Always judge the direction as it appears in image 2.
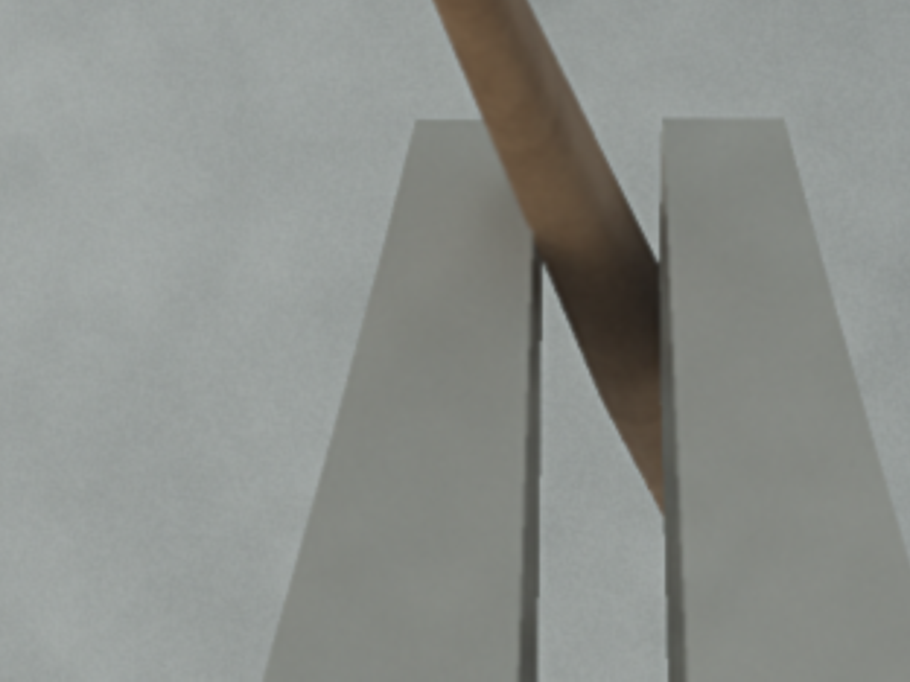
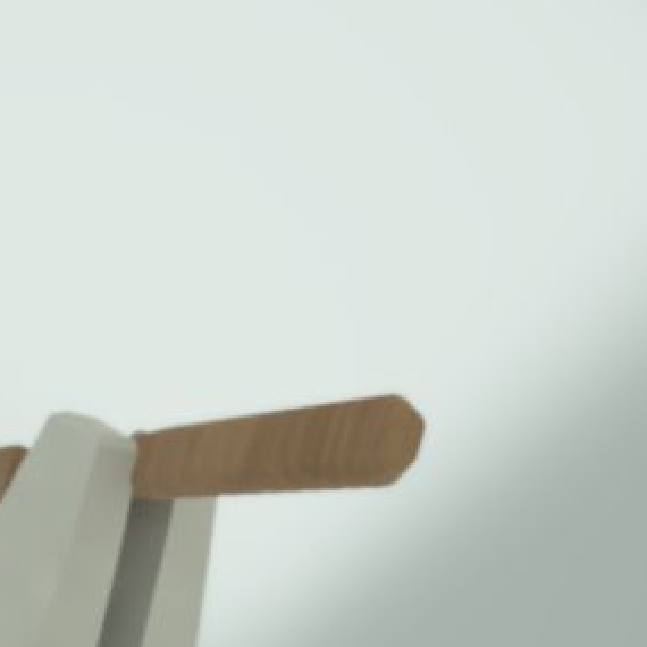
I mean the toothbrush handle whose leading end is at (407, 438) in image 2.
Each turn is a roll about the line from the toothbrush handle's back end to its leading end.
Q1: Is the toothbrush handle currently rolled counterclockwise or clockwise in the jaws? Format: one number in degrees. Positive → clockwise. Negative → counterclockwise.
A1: 8
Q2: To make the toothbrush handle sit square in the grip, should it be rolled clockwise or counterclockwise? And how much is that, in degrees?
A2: counterclockwise, 8°
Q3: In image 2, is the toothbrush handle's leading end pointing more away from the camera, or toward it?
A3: toward
